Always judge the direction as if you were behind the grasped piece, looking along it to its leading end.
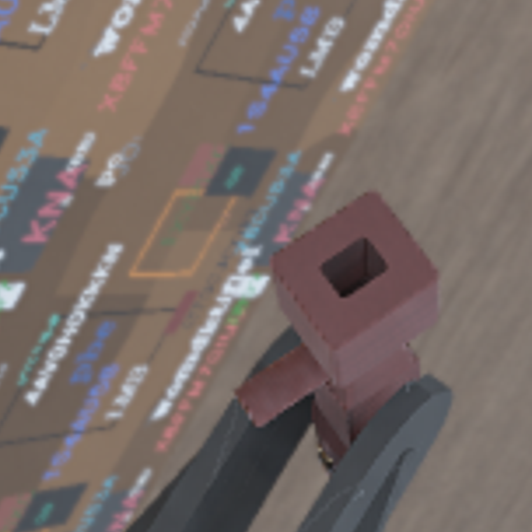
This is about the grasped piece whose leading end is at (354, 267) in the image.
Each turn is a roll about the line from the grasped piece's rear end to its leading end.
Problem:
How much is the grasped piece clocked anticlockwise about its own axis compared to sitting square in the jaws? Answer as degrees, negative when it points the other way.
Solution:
17
